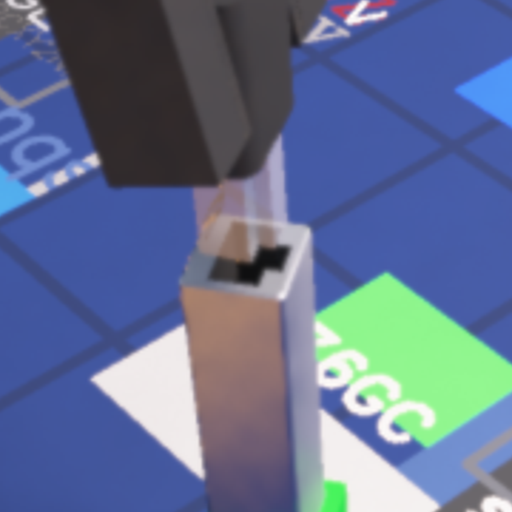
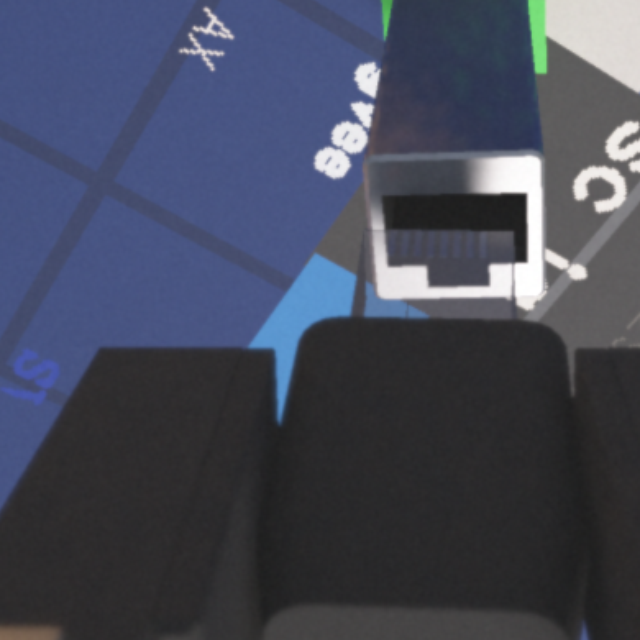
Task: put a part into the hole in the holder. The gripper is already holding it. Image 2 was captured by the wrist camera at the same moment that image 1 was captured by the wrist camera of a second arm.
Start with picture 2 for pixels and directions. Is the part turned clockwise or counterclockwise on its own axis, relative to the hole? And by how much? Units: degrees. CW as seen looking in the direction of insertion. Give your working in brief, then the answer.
Across its tip, its midline runs from [365, 263] to [512, 265]
Matched to the hole, that would run from [365, 266] to [512, 262]
So it's rolled about 3° clockwise
Answer: Clockwise, 3 deg

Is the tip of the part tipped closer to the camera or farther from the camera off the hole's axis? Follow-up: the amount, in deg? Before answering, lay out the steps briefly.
Tip at [438, 264]
30 mm back along its center line: [422, 552]
If it were straight, that would be at [422, 552]
The difference has a component of 0.0 px closer to the camera
At about 12.79 px/mm, that's 0.0 / 12.79 = 0.0 mm
Its back end leans asin(0.0 / 30) = 0° that way
Answer: 0 deg

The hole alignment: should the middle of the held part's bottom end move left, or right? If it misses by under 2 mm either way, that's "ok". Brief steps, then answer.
Tip at [438, 264], hole at [456, 230]
Gap along the axis ≈ 5.1 mm
Pushed straight in, it lands at [440, 231]
Its miss has a component of 15.8 px left
Scale that way ≈ 12.08 px/mm
Offset = 15.8 / 12.08 = 1.3 mm
Answer: ok
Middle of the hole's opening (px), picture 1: [245, 253]
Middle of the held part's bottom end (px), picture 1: [240, 229]
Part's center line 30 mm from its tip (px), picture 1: [221, 29]
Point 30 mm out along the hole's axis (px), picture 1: [228, 60]
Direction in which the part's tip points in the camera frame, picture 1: [0.01, 0.70, 0.72]
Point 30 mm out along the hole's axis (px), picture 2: [447, 488]
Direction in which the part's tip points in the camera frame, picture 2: [0.05, -0.47, 0.88]
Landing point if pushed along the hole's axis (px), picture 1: [242, 259]
